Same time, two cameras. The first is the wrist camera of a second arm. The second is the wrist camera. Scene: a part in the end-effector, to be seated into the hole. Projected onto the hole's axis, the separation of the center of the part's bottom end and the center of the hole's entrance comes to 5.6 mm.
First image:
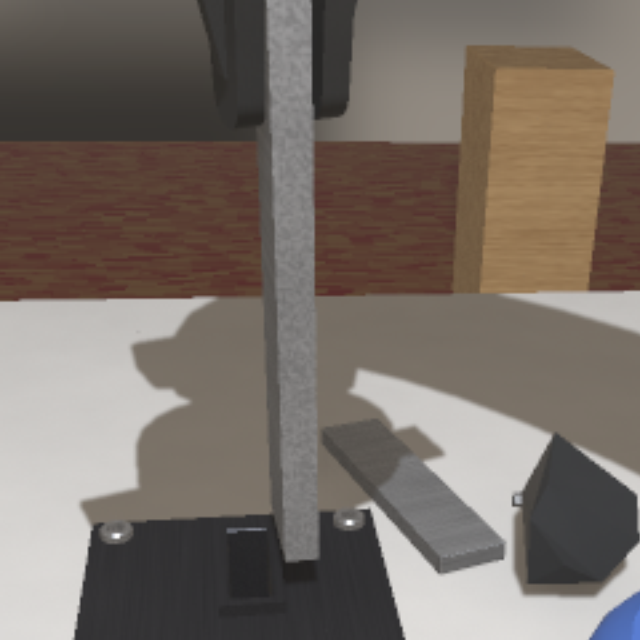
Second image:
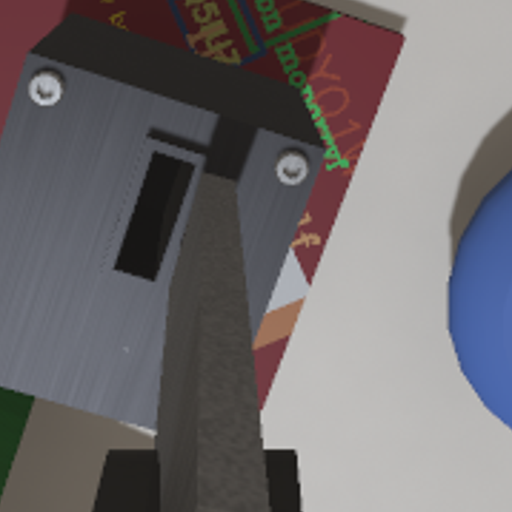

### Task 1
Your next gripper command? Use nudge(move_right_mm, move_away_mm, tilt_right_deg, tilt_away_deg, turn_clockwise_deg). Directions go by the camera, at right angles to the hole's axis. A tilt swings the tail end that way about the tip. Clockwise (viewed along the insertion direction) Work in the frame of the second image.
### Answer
nudge(-9.4, -0.4, 0, 1, 3)

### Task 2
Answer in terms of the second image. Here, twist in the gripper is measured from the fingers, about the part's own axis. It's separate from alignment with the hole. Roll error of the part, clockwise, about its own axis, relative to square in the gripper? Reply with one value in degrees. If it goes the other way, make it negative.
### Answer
16

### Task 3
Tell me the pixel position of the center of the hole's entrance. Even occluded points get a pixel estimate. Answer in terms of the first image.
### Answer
(249, 561)

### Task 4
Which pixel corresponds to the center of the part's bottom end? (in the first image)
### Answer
(293, 530)

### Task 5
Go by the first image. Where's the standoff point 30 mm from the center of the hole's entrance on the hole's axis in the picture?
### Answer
(242, 426)

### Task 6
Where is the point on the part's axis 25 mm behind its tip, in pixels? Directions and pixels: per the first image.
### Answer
(290, 416)

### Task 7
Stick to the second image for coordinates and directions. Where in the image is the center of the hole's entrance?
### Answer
(154, 217)

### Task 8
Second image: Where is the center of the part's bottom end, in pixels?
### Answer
(202, 233)

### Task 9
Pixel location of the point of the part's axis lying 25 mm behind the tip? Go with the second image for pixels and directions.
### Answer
(201, 286)

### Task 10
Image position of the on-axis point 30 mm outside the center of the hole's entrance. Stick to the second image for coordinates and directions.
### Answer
(143, 280)

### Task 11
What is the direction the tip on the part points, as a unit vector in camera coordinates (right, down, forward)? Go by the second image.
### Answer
[-0.04, -0.18, 0.98]

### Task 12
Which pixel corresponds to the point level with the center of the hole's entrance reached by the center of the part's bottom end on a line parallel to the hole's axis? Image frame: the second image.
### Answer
(202, 223)

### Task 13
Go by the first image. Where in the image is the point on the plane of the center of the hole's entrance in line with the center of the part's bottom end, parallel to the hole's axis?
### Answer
(294, 554)
